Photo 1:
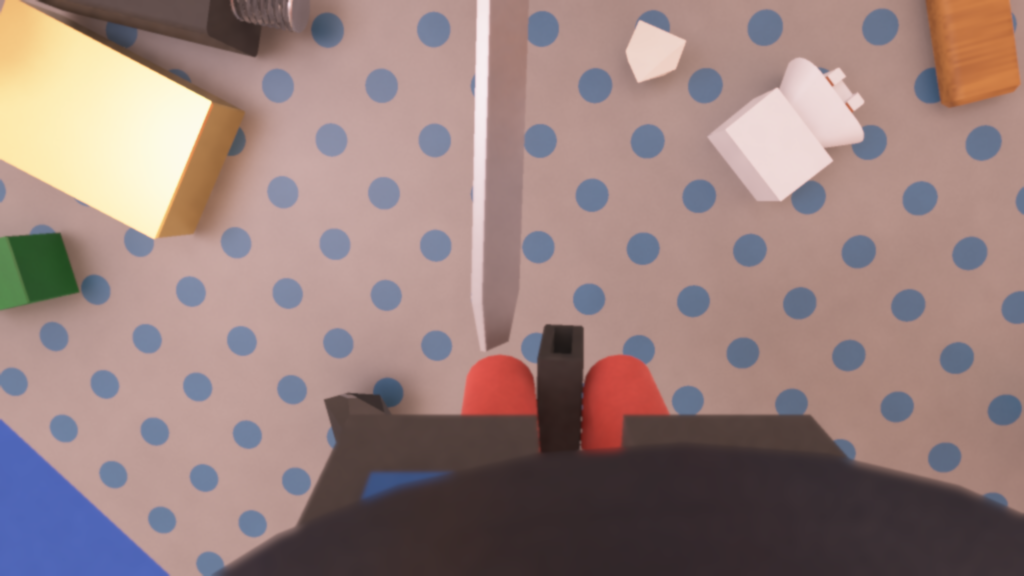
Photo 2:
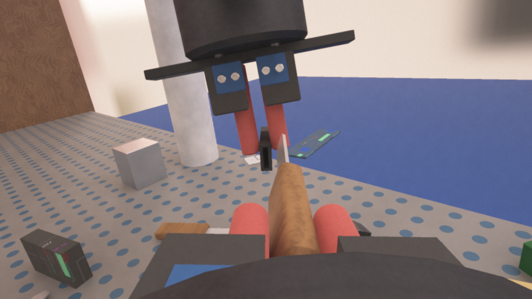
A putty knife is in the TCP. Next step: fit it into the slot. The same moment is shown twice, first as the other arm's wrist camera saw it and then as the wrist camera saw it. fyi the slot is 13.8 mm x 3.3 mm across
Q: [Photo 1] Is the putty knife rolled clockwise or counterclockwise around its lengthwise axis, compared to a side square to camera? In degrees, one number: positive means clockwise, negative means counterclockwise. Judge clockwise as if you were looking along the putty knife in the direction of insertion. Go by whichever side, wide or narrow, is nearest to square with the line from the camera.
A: 27

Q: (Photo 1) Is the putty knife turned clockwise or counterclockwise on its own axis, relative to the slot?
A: clockwise

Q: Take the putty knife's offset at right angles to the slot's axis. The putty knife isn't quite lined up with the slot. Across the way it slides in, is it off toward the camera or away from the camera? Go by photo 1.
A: toward

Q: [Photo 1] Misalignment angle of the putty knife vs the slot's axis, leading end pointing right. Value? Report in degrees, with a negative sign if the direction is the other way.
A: -1

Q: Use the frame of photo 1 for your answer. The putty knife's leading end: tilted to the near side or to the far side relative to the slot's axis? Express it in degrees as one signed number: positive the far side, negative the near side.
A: -6

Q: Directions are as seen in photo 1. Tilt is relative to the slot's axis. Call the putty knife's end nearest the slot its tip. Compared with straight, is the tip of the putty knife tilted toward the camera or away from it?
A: The tip is tilted 6° toward the camera.

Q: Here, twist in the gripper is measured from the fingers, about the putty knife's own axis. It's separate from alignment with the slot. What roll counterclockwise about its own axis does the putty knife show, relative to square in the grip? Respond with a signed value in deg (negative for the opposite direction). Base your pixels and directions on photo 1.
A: -15
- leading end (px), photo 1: (495, 346)
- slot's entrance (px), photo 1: (562, 339)
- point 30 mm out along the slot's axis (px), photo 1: (568, 157)
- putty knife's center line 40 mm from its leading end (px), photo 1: (502, 68)
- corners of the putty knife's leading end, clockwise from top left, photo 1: (480, 350), (503, 340), (508, 341), (485, 351)
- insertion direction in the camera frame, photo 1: [-0.01, 0.97, 0.24]
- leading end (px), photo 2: (280, 139)
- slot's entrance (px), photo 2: (265, 157)
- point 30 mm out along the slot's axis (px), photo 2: (265, 174)
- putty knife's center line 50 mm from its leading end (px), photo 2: (283, 175)
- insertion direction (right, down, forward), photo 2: [0.01, -0.28, 0.96]
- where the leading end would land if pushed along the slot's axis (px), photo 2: (280, 138)
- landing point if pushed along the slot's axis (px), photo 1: (495, 362)

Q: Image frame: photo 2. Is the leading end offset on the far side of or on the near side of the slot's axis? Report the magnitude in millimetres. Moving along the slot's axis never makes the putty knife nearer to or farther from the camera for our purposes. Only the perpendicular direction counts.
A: near side, 12.2 mm

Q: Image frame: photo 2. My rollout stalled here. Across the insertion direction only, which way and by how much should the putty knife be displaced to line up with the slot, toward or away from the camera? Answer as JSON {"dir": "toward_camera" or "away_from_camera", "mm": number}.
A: {"dir": "away_from_camera", "mm": 12.2}
